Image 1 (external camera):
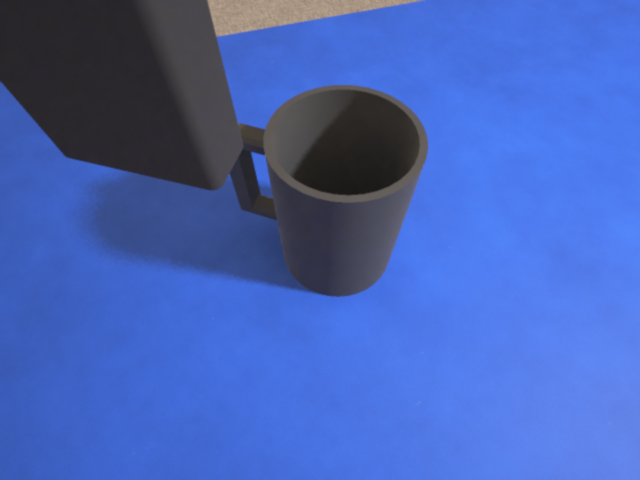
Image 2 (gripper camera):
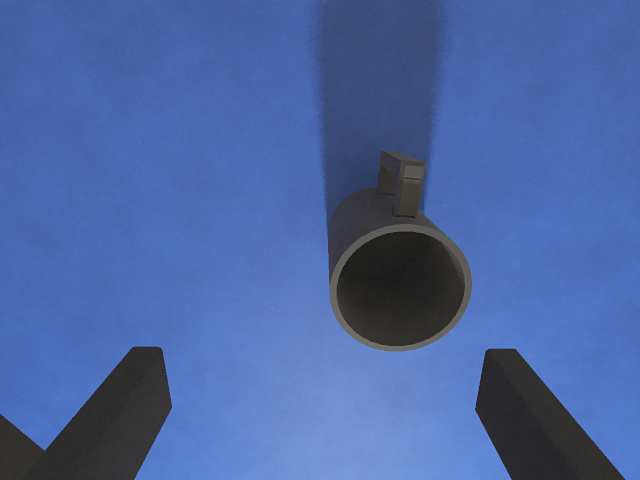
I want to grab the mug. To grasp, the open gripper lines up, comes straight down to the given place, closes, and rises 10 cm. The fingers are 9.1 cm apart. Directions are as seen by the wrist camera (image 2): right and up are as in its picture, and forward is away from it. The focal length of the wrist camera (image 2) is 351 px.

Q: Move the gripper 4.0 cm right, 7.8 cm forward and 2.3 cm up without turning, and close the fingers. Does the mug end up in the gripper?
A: Yes
